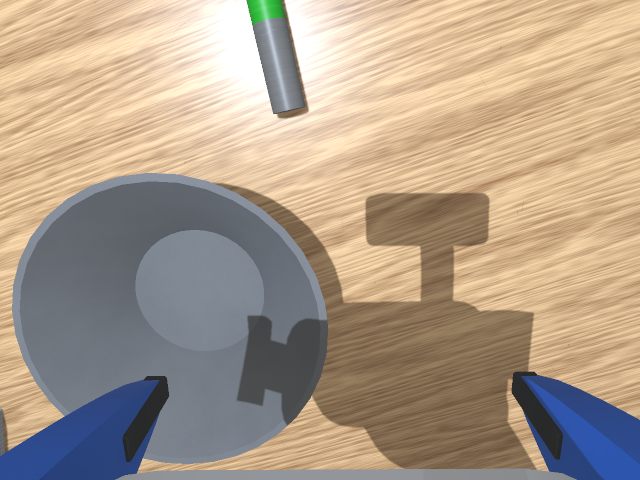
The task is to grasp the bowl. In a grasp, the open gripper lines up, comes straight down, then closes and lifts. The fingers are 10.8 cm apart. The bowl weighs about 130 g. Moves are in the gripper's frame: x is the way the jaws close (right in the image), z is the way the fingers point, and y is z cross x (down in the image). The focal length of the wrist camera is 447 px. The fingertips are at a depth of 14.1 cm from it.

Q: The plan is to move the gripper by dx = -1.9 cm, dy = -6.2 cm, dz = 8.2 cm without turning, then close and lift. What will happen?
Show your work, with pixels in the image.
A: Open fingertips: (175, 166) and (411, 160)
Their height above the table: 2.9 cm
Way in: a finger hits the bowl at (143, 180).
Answer: A finger hits the bowl on the way in.

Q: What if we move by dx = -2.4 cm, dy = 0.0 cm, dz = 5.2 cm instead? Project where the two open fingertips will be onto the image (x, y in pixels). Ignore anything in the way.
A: (157, 317) and (407, 313)

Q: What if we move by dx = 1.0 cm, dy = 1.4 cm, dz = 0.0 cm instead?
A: (203, 422) and (539, 419)

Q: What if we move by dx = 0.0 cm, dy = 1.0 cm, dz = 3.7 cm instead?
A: (203, 355) and (473, 351)
